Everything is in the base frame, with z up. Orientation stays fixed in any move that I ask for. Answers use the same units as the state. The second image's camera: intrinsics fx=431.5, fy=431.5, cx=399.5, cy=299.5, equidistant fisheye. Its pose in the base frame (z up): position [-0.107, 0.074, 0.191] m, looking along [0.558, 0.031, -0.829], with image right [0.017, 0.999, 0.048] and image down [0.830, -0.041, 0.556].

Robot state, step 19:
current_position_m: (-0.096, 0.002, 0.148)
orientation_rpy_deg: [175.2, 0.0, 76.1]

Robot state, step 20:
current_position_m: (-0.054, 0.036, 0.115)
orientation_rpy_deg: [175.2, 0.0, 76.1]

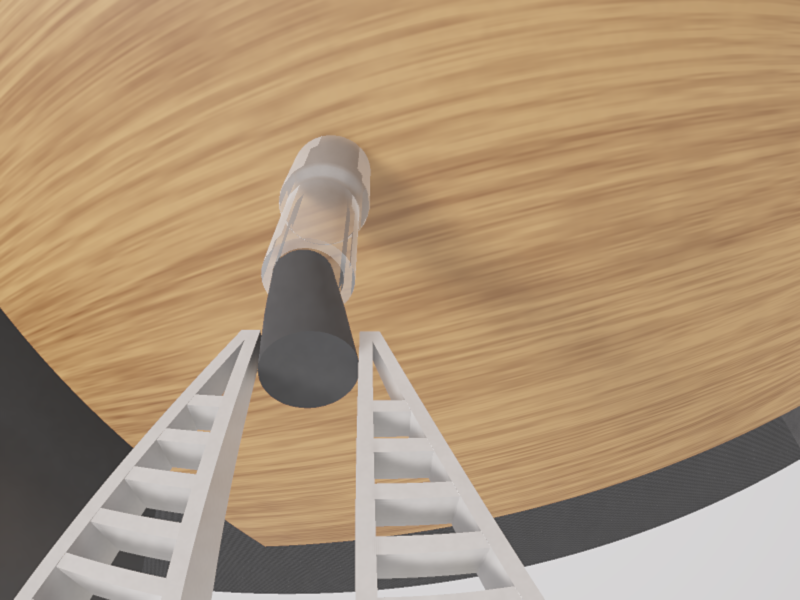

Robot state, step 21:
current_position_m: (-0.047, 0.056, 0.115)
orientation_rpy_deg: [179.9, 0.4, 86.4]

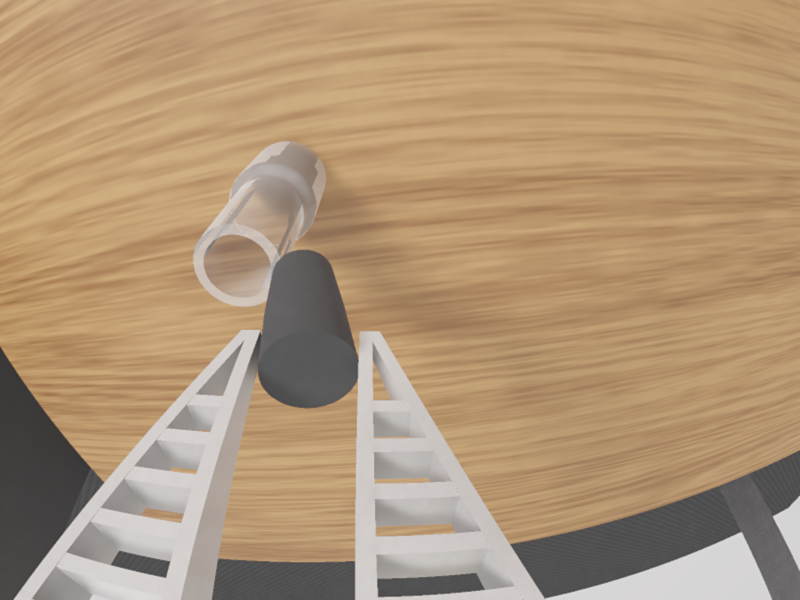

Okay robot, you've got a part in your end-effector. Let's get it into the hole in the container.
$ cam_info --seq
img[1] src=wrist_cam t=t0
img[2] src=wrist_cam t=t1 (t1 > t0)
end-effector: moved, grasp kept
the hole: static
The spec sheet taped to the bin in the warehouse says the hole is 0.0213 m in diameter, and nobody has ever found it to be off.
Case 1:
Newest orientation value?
[179.9, 0.4, 86.4]
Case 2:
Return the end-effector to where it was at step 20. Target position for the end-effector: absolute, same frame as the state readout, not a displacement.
(-0.054, 0.036, 0.115)
